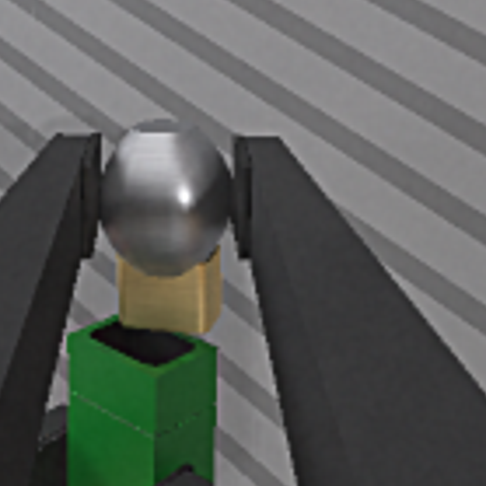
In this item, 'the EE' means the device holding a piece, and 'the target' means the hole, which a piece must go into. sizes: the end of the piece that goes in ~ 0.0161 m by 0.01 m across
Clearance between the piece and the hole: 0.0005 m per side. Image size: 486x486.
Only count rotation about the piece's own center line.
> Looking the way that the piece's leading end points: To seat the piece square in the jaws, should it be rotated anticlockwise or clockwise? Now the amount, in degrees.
18° anticlockwise

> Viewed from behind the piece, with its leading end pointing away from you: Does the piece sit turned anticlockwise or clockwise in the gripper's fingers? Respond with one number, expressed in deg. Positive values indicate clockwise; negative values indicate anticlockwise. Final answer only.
18
